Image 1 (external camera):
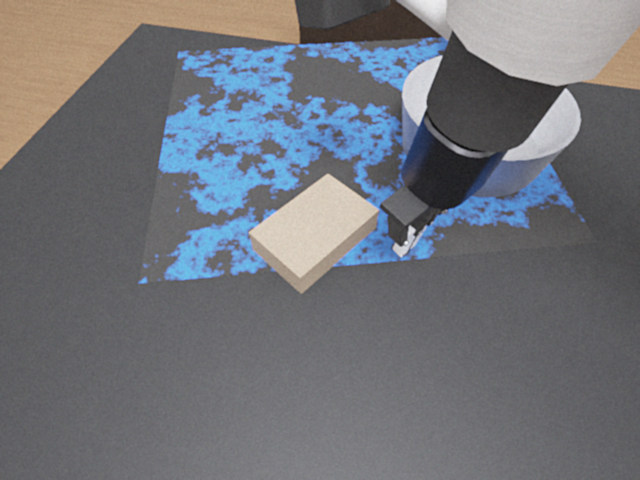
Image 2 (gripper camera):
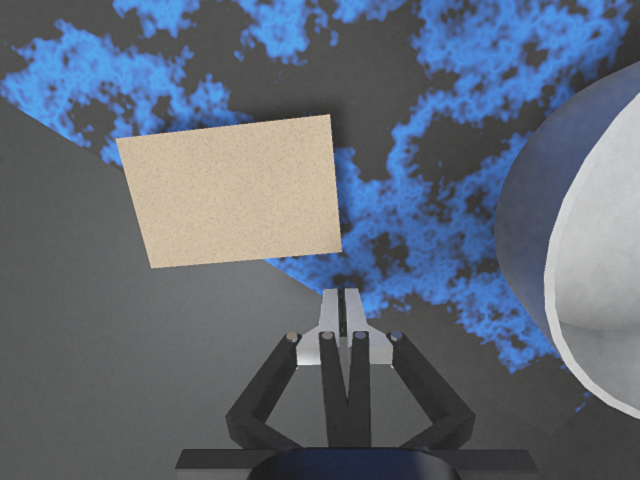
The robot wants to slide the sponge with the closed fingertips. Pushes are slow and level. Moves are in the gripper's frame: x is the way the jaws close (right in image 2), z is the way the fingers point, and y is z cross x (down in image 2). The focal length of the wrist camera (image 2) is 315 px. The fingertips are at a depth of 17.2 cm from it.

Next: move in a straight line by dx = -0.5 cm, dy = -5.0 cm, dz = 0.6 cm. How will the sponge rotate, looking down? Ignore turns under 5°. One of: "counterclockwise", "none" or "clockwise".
counterclockwise

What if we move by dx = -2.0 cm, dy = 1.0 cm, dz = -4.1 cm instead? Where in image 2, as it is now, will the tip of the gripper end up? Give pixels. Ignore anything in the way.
(299, 369)
